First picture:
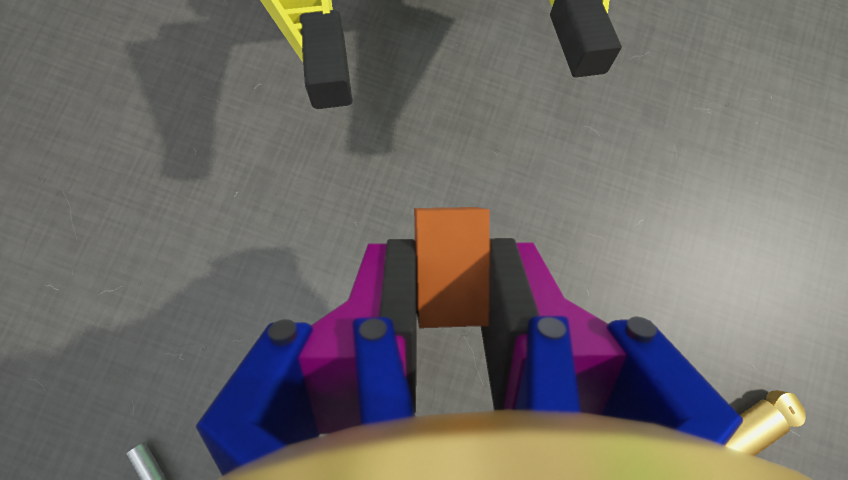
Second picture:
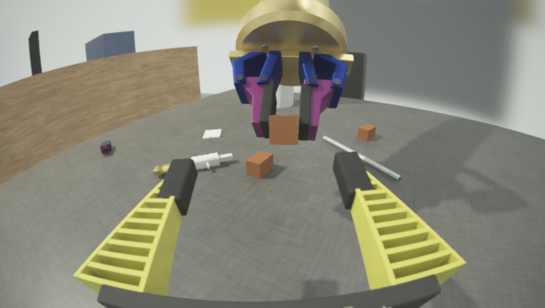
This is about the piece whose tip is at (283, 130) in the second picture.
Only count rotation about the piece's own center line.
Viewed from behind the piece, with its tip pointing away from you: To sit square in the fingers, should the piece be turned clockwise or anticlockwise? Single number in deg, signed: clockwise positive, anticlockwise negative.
-3
